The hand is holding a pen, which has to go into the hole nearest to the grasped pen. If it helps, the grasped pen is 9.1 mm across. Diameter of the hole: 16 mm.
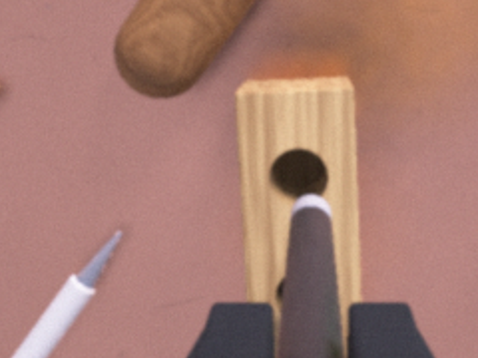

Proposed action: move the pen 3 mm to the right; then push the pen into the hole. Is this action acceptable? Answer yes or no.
No. That move goes the wrong way. Move the pen 3 mm to the left. Then push it straight in.
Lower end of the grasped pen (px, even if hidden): (310, 214)
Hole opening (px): (298, 177)
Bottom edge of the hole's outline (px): (298, 206)
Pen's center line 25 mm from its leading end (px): (310, 239)
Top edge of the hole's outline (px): (298, 148)
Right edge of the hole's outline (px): (328, 177)
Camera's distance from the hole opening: 26.9 cm
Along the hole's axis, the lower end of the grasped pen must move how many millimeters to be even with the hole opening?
Can't tell exactly when looking along the axis: about 21 to 49 mm. A look from the side would settle it.
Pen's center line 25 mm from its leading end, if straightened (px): (310, 239)
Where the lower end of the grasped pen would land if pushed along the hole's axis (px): (310, 181)
